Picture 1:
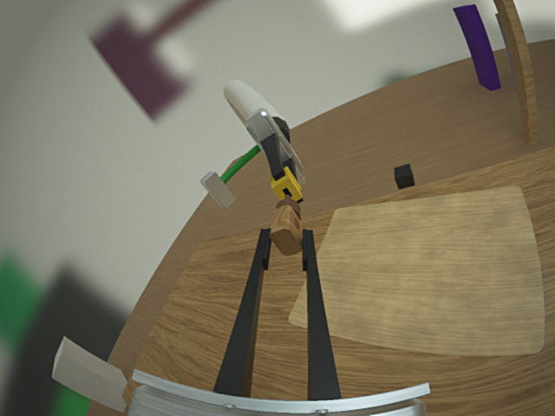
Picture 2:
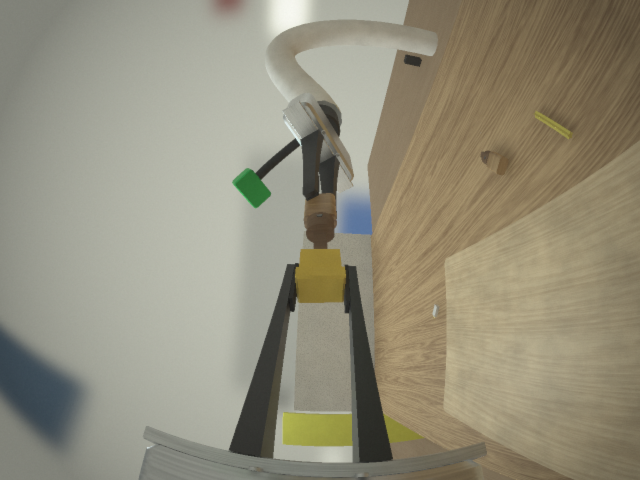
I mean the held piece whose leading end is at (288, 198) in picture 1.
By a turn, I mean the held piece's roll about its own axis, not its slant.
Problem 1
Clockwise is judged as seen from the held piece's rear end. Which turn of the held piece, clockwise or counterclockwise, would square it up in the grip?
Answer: Clockwise
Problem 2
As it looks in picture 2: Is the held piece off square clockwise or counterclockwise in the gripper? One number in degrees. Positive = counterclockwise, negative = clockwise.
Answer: -27
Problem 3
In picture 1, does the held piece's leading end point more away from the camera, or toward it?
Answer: Away
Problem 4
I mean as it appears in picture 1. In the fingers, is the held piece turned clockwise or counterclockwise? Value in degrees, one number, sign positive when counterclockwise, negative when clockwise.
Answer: 27
